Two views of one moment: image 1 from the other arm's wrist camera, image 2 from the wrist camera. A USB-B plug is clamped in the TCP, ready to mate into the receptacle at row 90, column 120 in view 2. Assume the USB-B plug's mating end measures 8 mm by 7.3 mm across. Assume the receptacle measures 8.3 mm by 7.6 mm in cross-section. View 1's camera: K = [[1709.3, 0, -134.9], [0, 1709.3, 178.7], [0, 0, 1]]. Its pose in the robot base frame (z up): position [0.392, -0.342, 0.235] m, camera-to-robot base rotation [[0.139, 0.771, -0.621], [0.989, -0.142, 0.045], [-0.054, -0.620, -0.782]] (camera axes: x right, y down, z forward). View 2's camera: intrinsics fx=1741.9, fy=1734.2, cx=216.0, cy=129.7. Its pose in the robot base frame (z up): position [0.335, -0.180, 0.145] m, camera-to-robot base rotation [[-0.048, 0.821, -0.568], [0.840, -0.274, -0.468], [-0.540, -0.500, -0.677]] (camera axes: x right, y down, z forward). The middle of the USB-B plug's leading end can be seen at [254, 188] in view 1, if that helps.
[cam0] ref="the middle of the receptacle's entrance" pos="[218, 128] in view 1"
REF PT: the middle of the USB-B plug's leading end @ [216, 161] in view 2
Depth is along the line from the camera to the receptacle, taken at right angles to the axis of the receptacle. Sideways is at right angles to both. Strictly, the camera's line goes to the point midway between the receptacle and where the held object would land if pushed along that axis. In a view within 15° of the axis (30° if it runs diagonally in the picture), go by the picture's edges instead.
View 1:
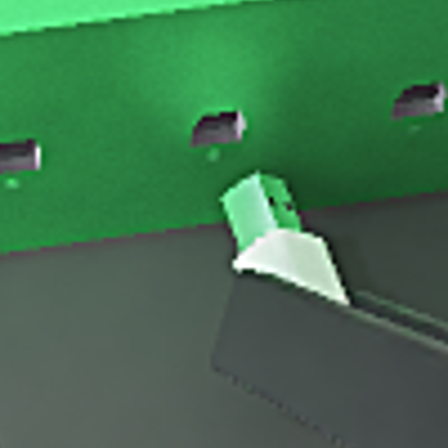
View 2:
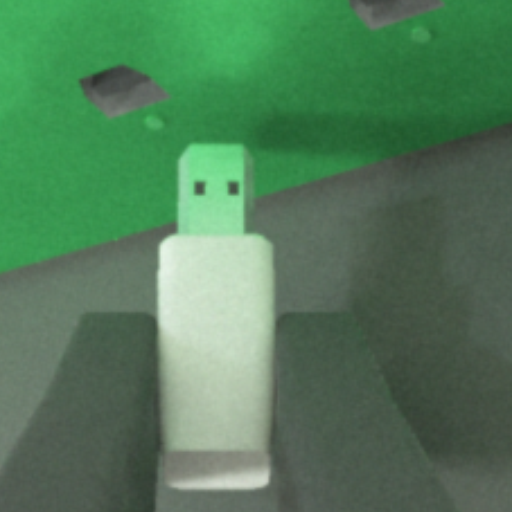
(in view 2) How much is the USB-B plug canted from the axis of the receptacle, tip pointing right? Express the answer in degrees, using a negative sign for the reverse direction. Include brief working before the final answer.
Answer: Tip at [216, 161]
30 mm back along its center line: [216, 417]
If it were straight, that would be at [200, 414]
The difference has a component of 16.3 px right
At about 10.16 px/mm, that's 16.3 / 10.16 = 1.6 mm
Its tail end leans asin(1.6 / 30) = 3° that way, so its tip points left
Answer: -3
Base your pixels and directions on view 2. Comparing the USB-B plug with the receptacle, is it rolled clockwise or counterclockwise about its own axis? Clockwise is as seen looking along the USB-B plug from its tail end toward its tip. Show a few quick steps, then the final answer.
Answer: Across its tip, its midline runs from [179, 161] to [253, 161]
Matched to the receptacle, that would run from [185, 172] to [247, 150]
So it's rolled about 33° clockwise
Answer: Clockwise
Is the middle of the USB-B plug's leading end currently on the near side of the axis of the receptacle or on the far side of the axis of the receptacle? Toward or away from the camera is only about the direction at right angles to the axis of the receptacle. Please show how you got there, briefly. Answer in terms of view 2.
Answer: View 2: tip at [216, 161], receptacle at [120, 90]
View 1: tip at [254, 188], receptacle at [218, 128]
Let g be the gap along the axis, d the offset away from view 2's camera, and s the offset to the right in view 2
s ≈ 10.9 mm
In view 2 it looks 6.6 mm out along the axis: 0.81 g + 0.58 d - 0.02 s = 6.6
In view 1 it looks 2.3 mm across the axis (right is positive): -0.81 d + 0.58 s = 2.3
Solving: g = 4.9 mm, d = 5.0 mm
Answer: Far side
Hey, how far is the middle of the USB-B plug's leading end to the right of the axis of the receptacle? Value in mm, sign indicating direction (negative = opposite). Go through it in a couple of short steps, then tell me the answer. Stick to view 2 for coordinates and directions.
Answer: Tip at [216, 161], receptacle at [120, 90]
Gap along the axis ≈ 4.9 mm
Pushed straight in, it lands at [218, 124]
Its miss has a component of 100.9 px right
Scale that way ≈ 9.24 px/mm
Offset = 100.9 / 9.24 = 10.9 mm
Answer: 10.9
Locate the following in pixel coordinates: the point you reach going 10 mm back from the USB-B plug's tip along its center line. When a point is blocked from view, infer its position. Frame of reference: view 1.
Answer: [273, 239]
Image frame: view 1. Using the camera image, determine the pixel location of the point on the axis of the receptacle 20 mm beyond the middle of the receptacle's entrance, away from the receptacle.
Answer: [252, 229]
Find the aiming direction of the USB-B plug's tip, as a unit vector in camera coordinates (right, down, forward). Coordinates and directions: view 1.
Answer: [-0.17, -0.79, 0.59]
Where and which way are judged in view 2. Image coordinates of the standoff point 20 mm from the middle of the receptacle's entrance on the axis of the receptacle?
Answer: [103, 250]
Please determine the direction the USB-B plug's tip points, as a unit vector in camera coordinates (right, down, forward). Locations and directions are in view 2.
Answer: [0.00, -0.83, 0.55]
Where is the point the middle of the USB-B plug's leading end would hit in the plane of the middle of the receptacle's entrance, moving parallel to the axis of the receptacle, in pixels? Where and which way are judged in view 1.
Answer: [246, 165]
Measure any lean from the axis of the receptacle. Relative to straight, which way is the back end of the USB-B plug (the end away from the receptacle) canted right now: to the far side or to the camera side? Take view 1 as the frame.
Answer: Far side
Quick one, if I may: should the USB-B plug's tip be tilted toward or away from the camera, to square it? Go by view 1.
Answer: Away
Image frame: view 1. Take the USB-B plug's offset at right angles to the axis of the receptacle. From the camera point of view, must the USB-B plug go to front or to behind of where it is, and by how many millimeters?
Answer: To front, 11.8 mm
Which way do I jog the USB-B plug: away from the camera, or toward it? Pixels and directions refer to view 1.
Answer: toward
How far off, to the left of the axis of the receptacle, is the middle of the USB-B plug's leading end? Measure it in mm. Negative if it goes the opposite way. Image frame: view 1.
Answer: -2.2
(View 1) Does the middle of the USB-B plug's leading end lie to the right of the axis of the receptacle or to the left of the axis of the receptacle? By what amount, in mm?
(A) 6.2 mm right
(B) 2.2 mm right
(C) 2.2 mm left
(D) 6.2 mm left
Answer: B
